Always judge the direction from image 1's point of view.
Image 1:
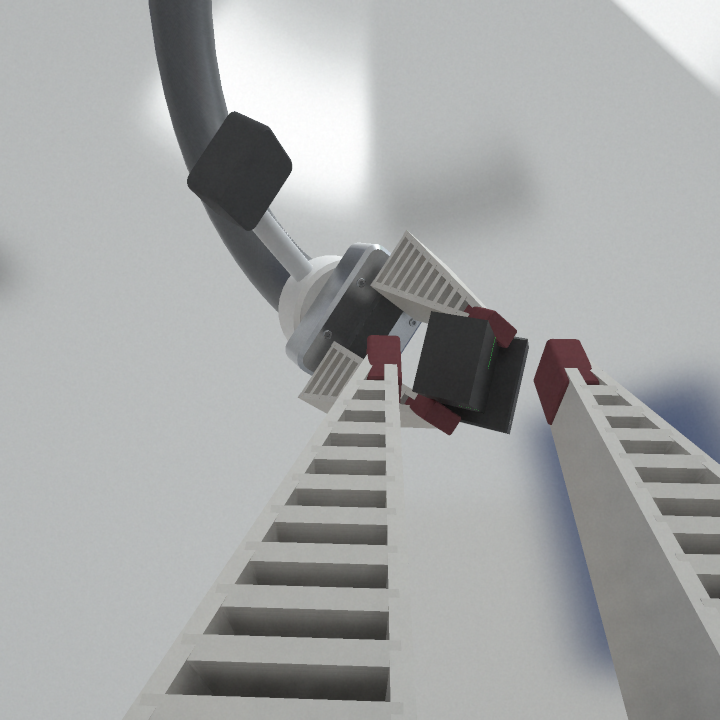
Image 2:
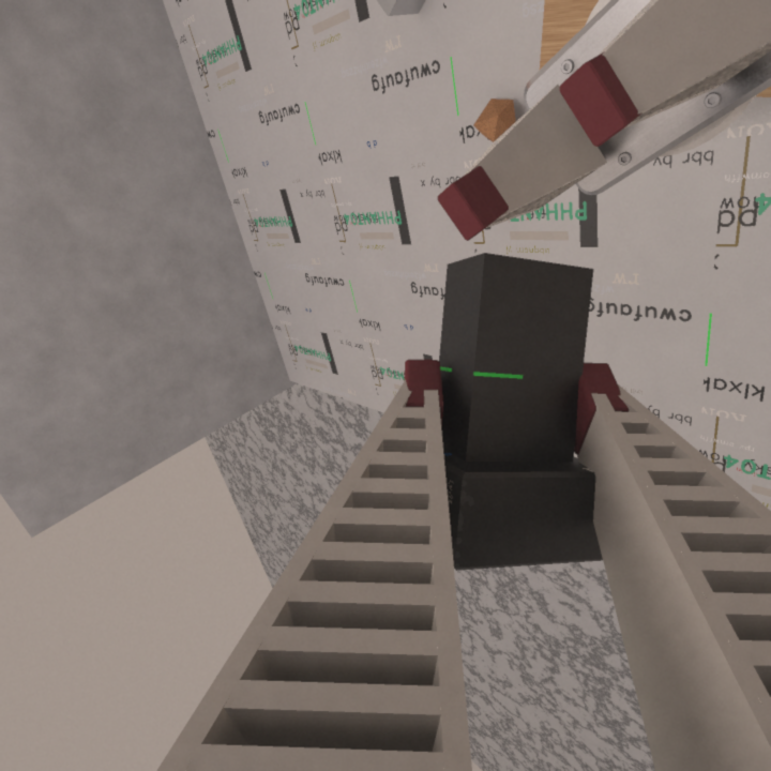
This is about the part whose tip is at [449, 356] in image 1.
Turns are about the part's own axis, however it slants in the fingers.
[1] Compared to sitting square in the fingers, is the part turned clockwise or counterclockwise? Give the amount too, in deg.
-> counterclockwise, 19 degrees

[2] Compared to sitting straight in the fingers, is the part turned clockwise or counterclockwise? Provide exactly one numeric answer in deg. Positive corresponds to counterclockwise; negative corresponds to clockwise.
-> 19

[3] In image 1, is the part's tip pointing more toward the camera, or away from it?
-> toward
